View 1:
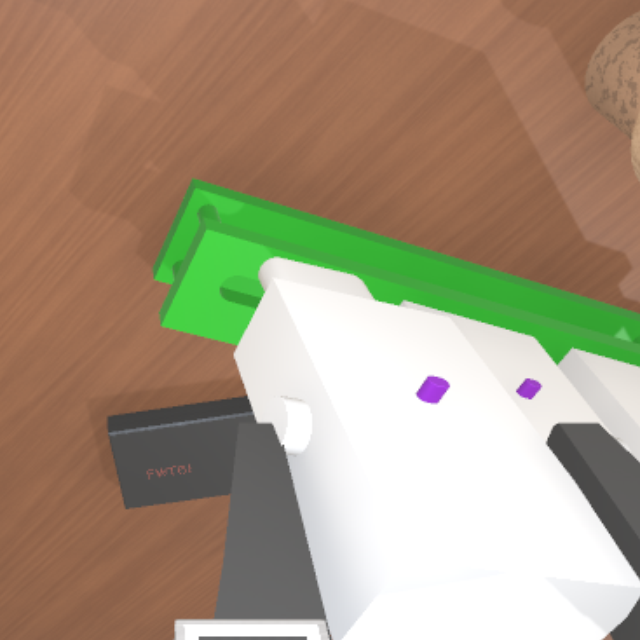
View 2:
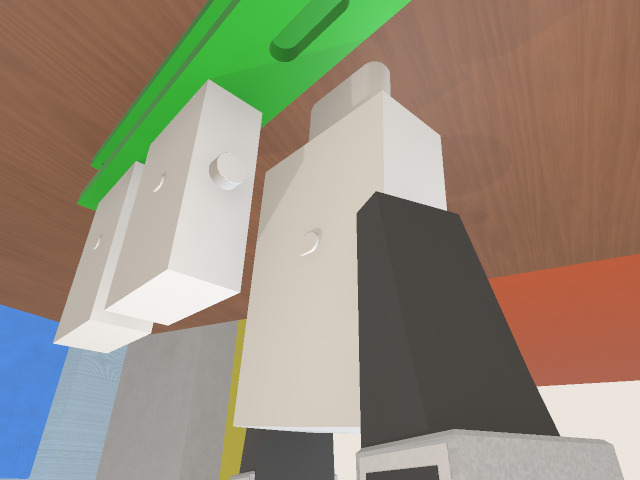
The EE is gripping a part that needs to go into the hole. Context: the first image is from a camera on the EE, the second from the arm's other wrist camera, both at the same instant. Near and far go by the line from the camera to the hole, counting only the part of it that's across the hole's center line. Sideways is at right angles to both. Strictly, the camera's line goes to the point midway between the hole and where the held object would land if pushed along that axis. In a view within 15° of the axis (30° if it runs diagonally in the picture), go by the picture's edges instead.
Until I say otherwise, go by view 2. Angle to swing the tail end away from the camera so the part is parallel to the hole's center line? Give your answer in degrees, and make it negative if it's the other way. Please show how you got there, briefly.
If it were straight, the part would be seen about 42° from end-on
It's seen about 45° from end-on
Its tail end leans 45 - 42 = 3° further from the camera, so its leading end points nearer to the camera
Answer: -3
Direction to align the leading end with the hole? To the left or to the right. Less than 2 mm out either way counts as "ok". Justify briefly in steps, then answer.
Leading end at [348, 91], hole at [306, 26]
Gap along the axis ≈ 11.2 mm
Pushed straight in, it lands at [347, 60]
Its miss has a component of 41.8 px to the right
Scale that way ≈ 4.03 px/mm
Offset = 41.8 / 4.03 = 10.4 mm
Answer: left
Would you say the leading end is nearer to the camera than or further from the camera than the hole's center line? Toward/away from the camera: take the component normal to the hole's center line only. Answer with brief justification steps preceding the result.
View 2: leading end at [348, 91], hole at [306, 26]
View 1: leading end at [310, 278], hole at [270, 298]
Let g be the gap along the axis, d the offset away from view 2's camera, and s the offset to the right in view 2
s ≈ 10.4 mm
In view 2 it looks 13.4 mm out along the axis: 0.58 g + 0.81 d - 0.06 s = 13.4
In view 1 it looks 9.1 mm across the axis (right is positive): 1.0 d - 0.02 s = 9.1
Solving: g = 11.2 mm, d = 9.3 mm
Answer: further
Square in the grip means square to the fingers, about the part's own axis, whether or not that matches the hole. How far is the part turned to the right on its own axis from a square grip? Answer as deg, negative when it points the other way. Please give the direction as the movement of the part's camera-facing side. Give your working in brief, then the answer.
Across its leading end, its midline runs from [339, 84] to [357, 98]
Square in the fingers, that would run from [336, 87] to [359, 95]
So it's rolled about 18° to the right
Answer: 18
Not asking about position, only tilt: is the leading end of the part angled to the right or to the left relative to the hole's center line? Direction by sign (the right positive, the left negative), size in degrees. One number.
1
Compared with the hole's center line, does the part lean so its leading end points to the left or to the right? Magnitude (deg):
right, 1 degree
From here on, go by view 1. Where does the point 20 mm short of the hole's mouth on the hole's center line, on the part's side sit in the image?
[291, 354]
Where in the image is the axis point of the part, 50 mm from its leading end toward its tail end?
[410, 460]
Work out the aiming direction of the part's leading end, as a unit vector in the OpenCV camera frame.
[-0.11, -0.55, 0.83]
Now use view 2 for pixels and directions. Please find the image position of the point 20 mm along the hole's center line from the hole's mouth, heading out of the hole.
[303, 85]
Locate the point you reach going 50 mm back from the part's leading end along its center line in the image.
[342, 284]
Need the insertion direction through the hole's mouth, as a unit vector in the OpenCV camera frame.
[0.02, -0.88, 0.48]
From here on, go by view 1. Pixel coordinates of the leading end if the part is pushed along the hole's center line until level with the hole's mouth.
[297, 249]
